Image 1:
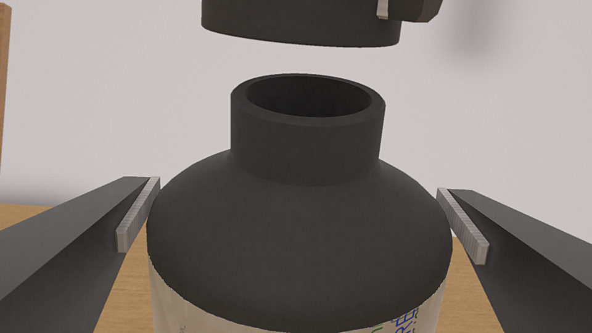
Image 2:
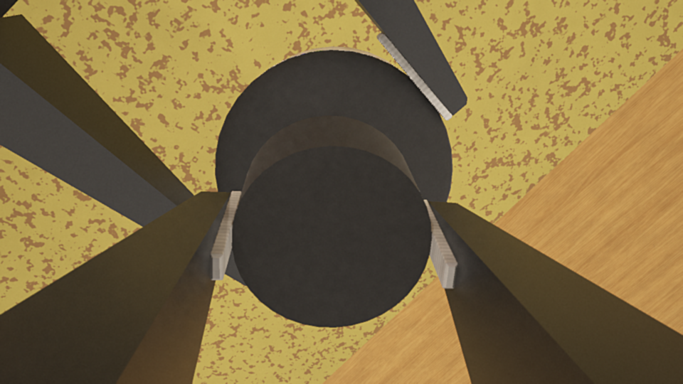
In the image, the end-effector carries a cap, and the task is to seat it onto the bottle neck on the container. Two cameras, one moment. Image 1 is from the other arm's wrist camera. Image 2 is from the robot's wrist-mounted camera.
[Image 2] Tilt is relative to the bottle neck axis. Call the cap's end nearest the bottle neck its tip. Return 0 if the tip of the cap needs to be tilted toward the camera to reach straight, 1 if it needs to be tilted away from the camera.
1
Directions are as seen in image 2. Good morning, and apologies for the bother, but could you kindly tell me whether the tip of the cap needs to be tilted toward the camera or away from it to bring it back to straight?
Away
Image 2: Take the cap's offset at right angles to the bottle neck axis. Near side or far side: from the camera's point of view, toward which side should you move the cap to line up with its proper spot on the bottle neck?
Far side
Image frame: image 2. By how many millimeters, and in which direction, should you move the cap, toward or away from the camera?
4.1 mm away from the camera
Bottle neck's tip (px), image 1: [308, 94]
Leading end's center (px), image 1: [300, 33]
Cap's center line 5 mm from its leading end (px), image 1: [302, 5]
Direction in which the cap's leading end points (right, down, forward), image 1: [-0.08, 0.94, 0.34]
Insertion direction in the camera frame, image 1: [-0.05, 0.90, 0.44]
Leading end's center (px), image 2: [329, 197]
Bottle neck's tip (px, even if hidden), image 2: [332, 199]
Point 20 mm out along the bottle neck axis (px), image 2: [330, 225]
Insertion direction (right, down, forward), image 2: [0.00, -0.26, 0.97]
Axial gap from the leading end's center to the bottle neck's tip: 13.0 mm
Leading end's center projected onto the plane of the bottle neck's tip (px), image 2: [330, 183]
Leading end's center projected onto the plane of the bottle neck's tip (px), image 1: [296, 99]
